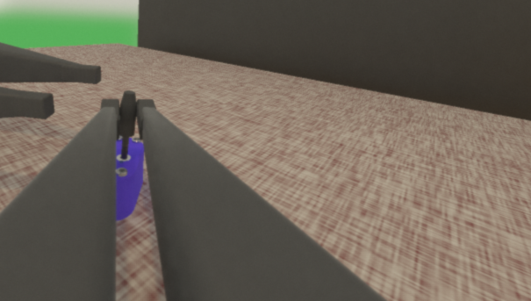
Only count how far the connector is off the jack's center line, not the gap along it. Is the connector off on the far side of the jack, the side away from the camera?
No
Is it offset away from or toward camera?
Toward
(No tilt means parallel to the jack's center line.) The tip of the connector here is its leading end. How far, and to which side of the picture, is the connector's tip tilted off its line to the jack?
3° to the left
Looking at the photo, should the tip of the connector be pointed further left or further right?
It should be pointed further right.
